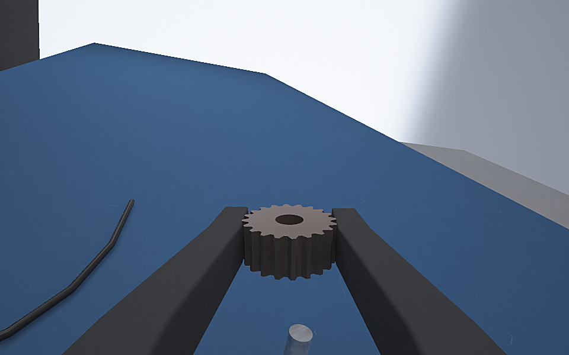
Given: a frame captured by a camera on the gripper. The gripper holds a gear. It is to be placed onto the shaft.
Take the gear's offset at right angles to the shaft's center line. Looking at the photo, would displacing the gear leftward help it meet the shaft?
No

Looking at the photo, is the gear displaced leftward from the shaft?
Yes

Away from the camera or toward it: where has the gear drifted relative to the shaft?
Away from it

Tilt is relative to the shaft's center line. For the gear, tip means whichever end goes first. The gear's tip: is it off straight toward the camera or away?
Toward, by 2°.

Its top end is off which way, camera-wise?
Away from the camera.

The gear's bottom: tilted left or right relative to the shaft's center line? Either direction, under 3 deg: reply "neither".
Right

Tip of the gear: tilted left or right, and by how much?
Right by 11°

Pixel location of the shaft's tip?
(300, 332)

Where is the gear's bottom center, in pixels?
(288, 256)

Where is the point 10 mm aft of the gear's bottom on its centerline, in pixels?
(289, 228)

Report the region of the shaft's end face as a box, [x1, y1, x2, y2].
[289, 324, 312, 341]

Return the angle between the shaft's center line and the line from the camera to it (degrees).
50 deg

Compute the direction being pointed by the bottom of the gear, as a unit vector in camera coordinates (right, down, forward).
[-0.01, 0.96, 0.27]

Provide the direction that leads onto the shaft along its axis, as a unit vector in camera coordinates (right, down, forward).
[-0.19, 0.92, 0.33]

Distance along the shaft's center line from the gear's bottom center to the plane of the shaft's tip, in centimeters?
1.0 cm

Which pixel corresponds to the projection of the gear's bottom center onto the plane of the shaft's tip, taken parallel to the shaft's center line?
(283, 282)

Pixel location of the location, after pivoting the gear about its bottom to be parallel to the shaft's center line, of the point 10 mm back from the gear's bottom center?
(295, 230)
